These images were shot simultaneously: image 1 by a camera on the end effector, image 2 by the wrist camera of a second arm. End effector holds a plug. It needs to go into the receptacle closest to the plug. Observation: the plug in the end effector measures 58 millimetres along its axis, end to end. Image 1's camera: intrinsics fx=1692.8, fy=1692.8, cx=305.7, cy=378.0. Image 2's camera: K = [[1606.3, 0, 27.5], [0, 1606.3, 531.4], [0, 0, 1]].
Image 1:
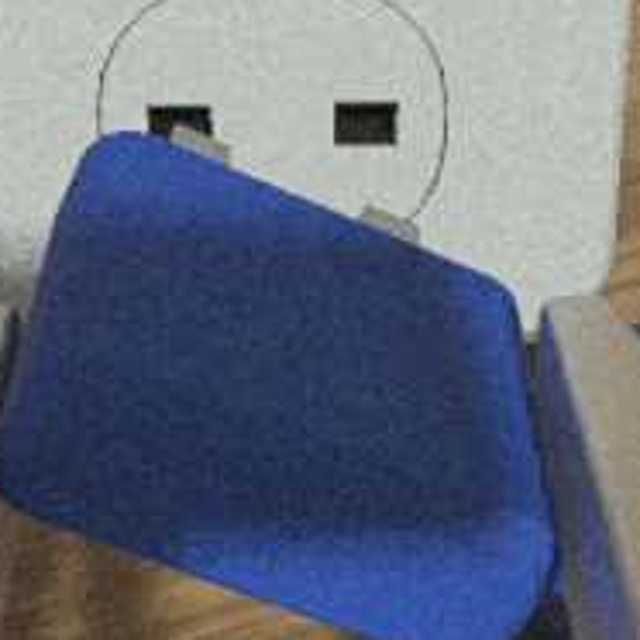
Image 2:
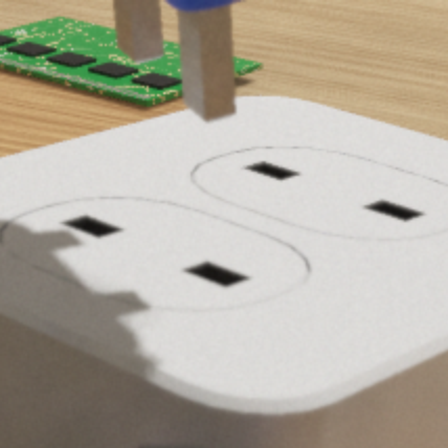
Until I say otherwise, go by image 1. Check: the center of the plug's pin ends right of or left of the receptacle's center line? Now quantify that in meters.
right, 0.0019 m

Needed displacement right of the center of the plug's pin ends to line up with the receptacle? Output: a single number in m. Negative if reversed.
-0.0019

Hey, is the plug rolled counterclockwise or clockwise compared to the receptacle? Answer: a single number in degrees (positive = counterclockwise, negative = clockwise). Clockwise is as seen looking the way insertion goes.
-26

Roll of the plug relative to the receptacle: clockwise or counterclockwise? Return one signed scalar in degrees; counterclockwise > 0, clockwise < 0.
-26

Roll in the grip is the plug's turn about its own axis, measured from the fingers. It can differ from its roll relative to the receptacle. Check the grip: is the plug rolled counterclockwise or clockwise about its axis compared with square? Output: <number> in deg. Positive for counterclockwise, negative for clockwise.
-25

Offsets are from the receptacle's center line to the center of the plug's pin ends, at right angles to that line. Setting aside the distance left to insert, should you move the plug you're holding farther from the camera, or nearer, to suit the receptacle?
Nearer

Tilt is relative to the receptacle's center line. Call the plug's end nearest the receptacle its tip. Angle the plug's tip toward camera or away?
away

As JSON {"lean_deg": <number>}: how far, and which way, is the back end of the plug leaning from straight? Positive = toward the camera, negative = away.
{"lean_deg": -11}

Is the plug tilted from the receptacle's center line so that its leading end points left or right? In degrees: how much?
right, 2°

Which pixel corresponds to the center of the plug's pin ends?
(291, 188)

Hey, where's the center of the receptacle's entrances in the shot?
(272, 125)

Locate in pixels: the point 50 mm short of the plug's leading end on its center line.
(281, 478)

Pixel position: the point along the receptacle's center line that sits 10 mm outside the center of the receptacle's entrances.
(273, 149)

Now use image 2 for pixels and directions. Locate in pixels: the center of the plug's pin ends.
(173, 82)

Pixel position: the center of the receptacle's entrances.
(152, 249)

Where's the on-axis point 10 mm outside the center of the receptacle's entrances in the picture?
(158, 175)

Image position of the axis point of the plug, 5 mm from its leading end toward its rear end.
(170, 42)

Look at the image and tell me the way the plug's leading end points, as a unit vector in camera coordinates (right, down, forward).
[0.12, 0.79, 0.60]

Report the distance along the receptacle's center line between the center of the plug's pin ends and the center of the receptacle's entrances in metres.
0.0224 m

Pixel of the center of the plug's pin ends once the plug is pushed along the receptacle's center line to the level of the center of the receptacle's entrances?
(159, 255)

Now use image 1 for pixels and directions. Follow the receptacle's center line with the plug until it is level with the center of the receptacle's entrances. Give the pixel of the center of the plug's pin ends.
(289, 131)

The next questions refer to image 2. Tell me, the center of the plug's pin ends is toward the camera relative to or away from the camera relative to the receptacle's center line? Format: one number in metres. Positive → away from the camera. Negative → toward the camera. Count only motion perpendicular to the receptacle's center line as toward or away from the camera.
-0.0019

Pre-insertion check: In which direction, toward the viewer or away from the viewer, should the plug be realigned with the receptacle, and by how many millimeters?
Away from the viewer, 1.9 mm
